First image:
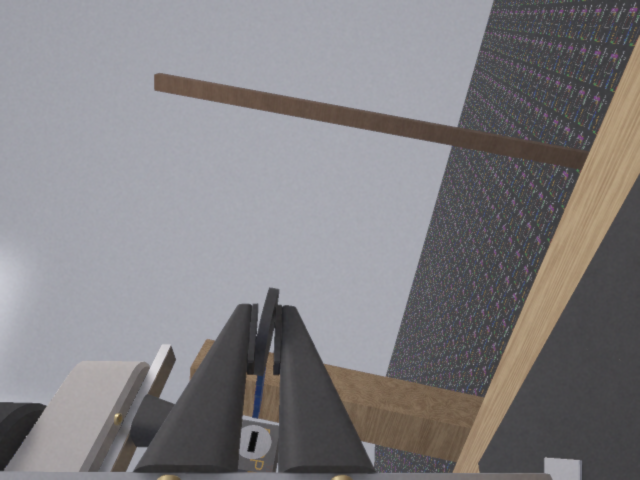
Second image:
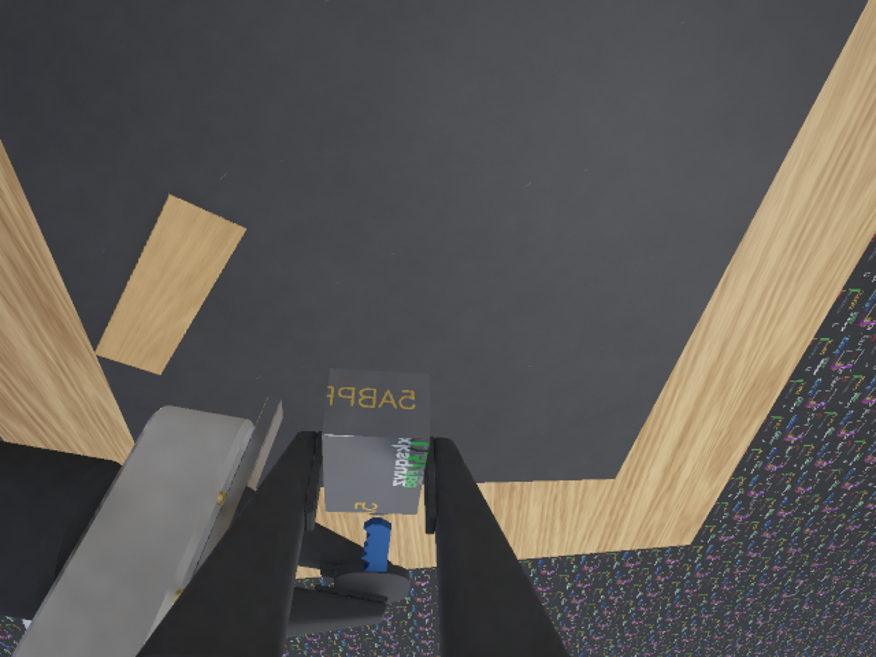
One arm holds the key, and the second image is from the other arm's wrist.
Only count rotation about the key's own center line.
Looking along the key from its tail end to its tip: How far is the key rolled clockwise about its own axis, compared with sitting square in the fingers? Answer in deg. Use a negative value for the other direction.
8
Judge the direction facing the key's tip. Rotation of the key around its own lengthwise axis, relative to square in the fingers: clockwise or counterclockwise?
Counterclockwise
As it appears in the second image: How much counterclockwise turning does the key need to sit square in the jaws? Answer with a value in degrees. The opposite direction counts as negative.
-8
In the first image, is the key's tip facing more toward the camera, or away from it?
Away
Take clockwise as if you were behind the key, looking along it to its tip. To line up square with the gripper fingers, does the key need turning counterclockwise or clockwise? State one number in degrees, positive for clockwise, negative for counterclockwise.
-8
